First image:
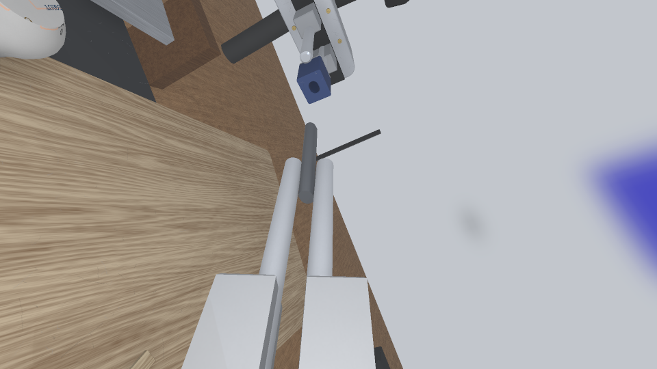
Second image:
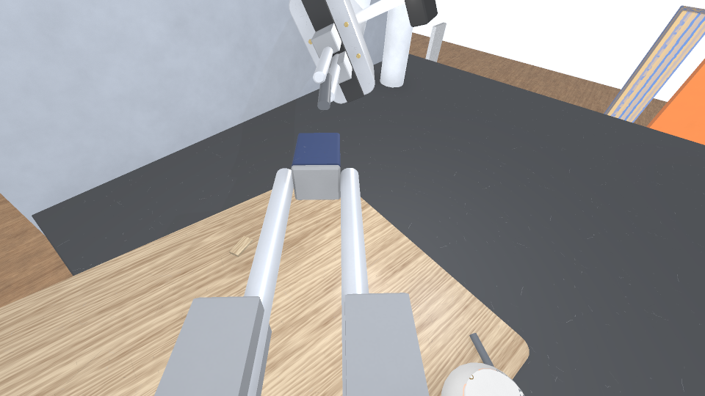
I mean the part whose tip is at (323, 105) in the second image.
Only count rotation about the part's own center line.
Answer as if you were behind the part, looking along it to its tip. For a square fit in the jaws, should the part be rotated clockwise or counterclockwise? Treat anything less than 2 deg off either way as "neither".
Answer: clockwise

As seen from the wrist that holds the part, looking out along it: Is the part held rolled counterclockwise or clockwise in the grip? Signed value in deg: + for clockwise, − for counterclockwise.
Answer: -24

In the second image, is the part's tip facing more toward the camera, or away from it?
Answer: toward

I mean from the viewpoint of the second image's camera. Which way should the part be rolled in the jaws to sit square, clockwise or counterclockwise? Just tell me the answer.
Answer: counterclockwise

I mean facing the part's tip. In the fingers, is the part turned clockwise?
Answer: yes

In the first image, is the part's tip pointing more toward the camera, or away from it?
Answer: away
